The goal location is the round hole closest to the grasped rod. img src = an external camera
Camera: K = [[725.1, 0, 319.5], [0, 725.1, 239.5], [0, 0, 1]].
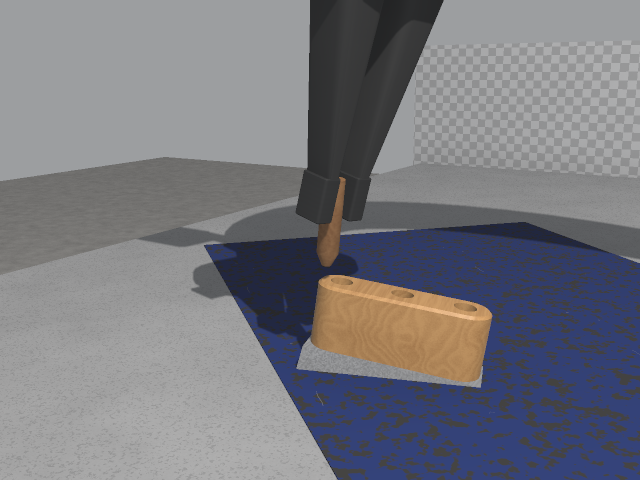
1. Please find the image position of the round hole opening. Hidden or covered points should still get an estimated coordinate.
x=341, y=281

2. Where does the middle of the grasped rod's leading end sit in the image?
x=326, y=264

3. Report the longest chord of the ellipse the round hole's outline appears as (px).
22 px

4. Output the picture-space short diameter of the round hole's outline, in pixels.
7 px

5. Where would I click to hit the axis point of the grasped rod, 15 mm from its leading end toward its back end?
x=329, y=234

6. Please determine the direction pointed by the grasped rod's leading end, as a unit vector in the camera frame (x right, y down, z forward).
[-0.08, 0.95, 0.32]

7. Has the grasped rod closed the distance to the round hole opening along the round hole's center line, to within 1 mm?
No

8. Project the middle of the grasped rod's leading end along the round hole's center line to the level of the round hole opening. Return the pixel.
x=324, y=281

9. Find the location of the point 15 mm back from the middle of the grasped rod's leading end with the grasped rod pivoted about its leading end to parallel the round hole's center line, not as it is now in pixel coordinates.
x=330, y=234

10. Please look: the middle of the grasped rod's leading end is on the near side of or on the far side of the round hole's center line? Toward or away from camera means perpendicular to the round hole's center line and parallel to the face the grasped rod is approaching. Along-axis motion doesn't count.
Near side

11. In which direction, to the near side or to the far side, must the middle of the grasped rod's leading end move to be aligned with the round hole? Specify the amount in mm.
Far side, 5 mm

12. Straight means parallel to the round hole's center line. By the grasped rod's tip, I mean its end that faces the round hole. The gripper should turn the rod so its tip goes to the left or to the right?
So the tip goes to the left.

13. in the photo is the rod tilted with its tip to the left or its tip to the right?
right
